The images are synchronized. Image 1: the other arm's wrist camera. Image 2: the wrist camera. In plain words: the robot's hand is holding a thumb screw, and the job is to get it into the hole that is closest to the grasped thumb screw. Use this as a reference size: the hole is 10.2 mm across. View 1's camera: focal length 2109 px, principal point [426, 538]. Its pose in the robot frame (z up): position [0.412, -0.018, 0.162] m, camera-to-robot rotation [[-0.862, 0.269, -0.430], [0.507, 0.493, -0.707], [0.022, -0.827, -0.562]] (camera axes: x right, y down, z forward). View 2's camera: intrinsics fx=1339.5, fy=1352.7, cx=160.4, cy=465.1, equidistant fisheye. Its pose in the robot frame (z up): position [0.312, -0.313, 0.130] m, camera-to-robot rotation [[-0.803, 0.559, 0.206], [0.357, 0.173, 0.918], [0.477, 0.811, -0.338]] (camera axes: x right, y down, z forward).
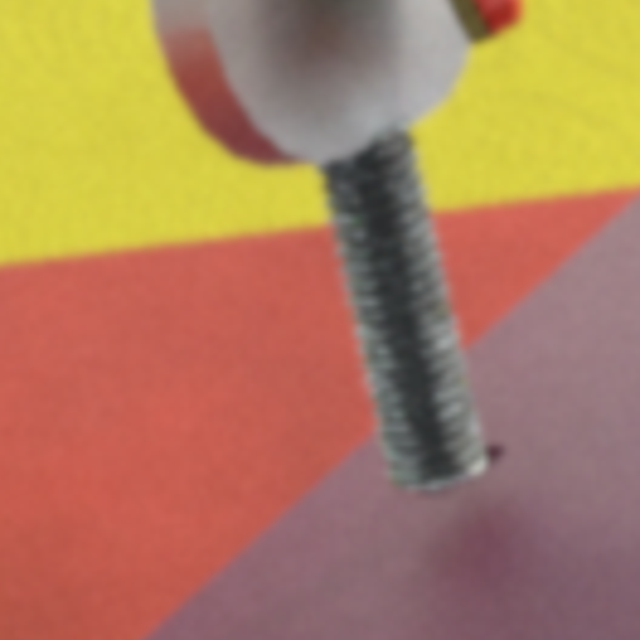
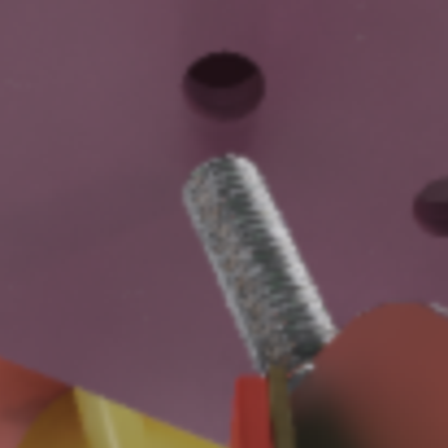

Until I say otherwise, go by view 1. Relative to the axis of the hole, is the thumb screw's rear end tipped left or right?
right
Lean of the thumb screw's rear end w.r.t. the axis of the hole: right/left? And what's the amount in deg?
right, 15 degrees
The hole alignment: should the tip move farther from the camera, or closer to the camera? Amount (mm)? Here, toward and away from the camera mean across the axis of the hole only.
farther, 11.8 mm
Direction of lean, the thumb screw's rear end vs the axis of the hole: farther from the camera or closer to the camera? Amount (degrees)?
closer, 7 degrees
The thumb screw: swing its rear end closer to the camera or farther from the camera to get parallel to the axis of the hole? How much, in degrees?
farther, 7 degrees
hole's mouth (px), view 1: [460, 470]
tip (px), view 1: [439, 474]
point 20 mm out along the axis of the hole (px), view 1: [369, 301]
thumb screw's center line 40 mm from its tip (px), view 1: [346, 71]
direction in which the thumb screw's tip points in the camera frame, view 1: [0.21, 0.91, 0.36]
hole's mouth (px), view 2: [223, 87]
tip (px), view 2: [220, 184]
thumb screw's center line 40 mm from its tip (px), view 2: [332, 430]
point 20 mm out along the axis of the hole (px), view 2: [230, 187]
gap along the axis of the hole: 3.5 mm
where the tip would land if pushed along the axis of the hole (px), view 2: [219, 167]
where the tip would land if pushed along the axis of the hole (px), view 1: [455, 504]
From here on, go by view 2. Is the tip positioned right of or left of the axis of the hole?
left
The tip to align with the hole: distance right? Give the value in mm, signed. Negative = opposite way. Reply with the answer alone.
+1.2
